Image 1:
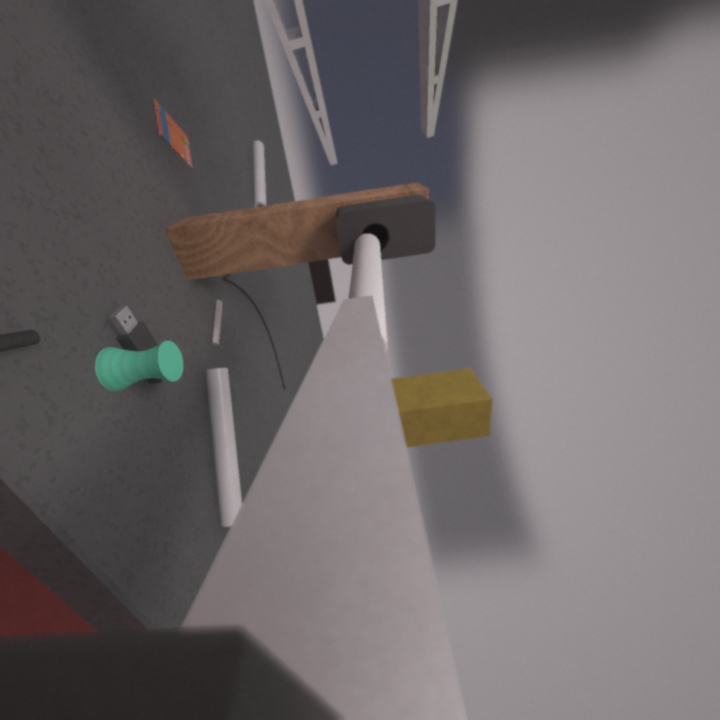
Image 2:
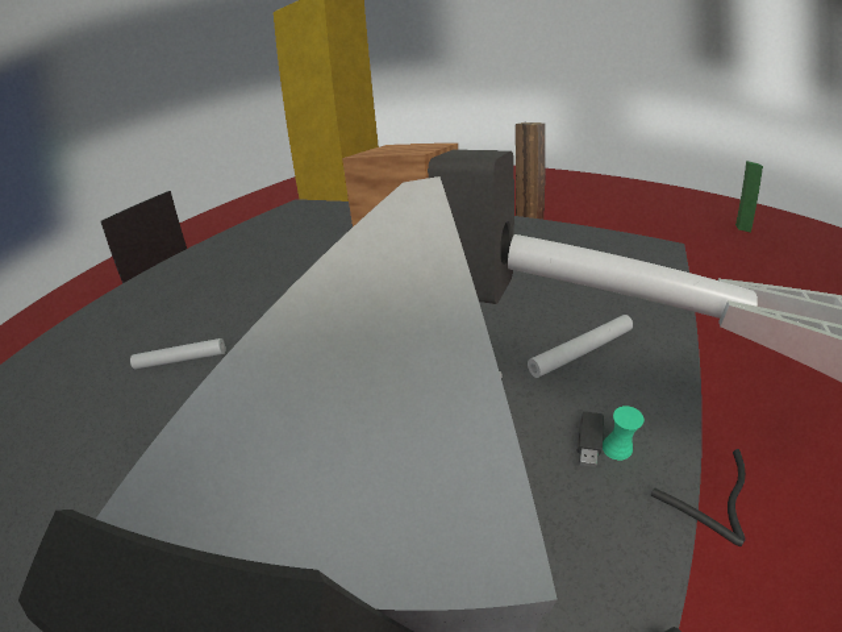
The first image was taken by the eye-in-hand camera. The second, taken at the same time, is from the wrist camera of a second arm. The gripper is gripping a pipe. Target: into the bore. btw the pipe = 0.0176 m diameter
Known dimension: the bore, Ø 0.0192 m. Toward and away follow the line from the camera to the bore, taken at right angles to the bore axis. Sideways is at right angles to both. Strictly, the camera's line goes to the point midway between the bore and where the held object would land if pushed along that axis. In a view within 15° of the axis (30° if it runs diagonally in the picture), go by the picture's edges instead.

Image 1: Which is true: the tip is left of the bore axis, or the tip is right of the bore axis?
Left
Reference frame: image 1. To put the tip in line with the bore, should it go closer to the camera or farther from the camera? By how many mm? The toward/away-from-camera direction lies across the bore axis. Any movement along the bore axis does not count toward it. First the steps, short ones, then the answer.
Image 1: tip at (367,246), bore at (375,238)
Image 2: tip at (512,251), bore at (506,242)
Let g be the gap along the axis, d the offset away from image 1's camera, and s the offset to the right in image 1
s ≈ -7.1 mm
In image 1 it looks 2.9 mm out along the axis: 0.26 g + 0.97 d + 0.05 s = 2.9
In image 2 it looks 3.4 mm out along the axis: 0.97 g + 0.19 d - 0.14 s = 3.4
Solving: g = 1.9 mm, d = 2.8 mm
Answer: 2.8 mm closer
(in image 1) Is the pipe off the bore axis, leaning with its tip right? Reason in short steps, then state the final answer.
Tip at (367,246)
50 mm back along its center line: (366,273)
If it were straight, that would be at (374,270)
The difference has a component of 8.1 px left
At about 1.73 px/mm, that's 8.1 / 1.73 = 4.7 mm
Its tail end leans asin(4.7 / 50) = 5° that way, so its tip points right
Answer: Yes
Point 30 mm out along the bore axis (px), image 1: (379,250)
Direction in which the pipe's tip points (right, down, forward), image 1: [0.03, -0.59, 0.80]
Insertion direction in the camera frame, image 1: [-0.06, -0.56, 0.83]
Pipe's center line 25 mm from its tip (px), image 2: (561,261)
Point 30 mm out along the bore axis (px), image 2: (568,250)
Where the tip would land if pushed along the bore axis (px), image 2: (508,251)
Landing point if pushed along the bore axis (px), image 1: (367,245)
